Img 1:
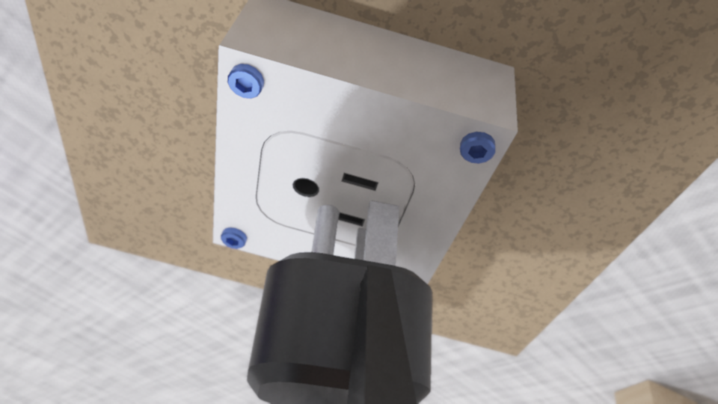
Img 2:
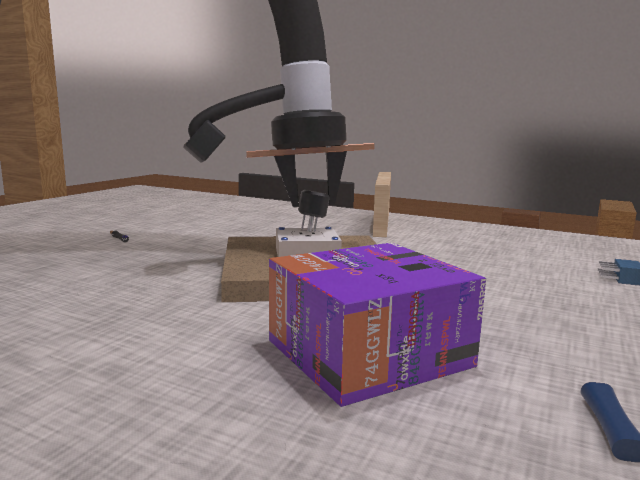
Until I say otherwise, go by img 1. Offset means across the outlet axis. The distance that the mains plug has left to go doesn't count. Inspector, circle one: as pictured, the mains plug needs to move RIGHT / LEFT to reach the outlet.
Left
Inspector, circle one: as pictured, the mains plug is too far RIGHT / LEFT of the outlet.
Right
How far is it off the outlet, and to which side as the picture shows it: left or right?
6.0 mm to the right
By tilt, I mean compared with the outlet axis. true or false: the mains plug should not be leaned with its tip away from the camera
false
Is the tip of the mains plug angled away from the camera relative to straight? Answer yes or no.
no
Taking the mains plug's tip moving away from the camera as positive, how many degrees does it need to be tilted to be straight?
11°
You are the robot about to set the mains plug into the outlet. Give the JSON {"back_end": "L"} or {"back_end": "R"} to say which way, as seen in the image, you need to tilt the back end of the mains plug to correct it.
{"back_end": "L"}
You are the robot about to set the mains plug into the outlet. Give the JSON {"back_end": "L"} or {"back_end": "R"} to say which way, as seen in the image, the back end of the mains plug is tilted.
{"back_end": "R"}
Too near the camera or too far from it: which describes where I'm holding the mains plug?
Too far from it.
